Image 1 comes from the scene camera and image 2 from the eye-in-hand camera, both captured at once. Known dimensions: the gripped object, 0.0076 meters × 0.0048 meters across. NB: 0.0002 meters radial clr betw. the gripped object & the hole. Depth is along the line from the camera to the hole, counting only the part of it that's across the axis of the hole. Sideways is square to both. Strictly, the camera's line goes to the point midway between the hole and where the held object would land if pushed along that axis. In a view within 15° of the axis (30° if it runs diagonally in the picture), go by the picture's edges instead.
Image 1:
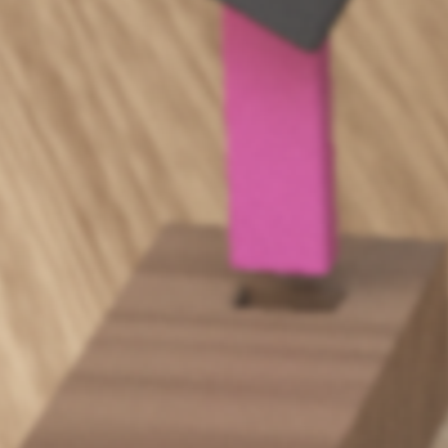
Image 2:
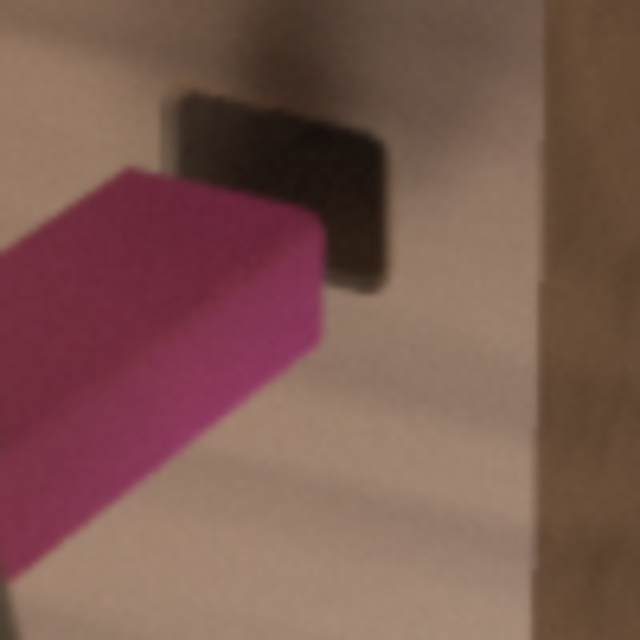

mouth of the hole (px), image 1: (288, 297)
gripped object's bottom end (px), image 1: (284, 261)
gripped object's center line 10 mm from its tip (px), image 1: (280, 138)
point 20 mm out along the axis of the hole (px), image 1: (278, 52)
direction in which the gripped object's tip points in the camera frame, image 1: [0.08, 0.97, 0.21]
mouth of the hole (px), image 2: (275, 188)
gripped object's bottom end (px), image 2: (221, 255)
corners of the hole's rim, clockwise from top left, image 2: (169, 90), (382, 141), (381, 289), (171, 234)
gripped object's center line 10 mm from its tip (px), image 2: (49, 380)
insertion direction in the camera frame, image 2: [0.50, -0.34, 0.80]
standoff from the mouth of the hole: 0.0034 m
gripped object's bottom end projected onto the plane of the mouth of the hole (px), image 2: (276, 216)
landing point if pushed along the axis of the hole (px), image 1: (286, 302)

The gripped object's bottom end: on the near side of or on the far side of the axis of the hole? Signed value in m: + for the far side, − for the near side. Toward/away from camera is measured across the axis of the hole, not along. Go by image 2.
0.0006

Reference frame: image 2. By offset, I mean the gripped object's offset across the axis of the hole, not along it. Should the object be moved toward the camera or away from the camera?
toward the camera

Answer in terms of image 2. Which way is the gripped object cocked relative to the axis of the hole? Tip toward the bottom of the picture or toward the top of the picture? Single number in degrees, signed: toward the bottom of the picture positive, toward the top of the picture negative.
0

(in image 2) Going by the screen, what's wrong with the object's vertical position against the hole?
It's low

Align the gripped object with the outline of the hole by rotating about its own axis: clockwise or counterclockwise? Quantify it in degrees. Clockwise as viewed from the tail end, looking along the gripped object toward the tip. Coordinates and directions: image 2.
0°
